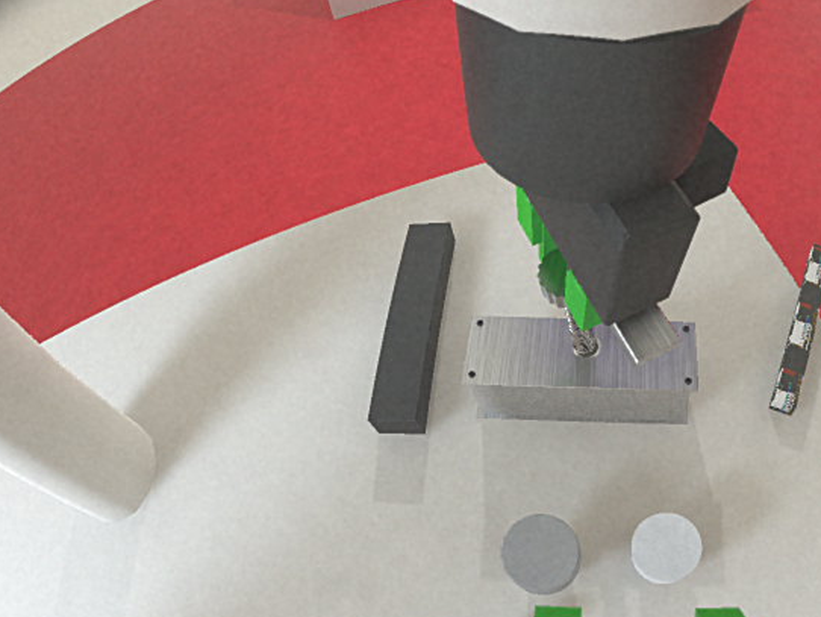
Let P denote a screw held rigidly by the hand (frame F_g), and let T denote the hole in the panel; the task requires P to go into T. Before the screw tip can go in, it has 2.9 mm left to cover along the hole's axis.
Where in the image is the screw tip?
x=584, y=344
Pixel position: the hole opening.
x=586, y=346
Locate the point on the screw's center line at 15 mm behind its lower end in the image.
x=581, y=331
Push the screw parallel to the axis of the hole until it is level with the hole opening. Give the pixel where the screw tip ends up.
x=584, y=347
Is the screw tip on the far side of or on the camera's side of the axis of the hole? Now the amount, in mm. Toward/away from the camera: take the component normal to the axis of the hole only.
Camera's side, 0.7 mm
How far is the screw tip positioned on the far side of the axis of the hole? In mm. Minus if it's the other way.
-0.7
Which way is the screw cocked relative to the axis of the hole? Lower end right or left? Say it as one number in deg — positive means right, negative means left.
4
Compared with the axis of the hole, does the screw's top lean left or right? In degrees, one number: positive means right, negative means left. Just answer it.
-4
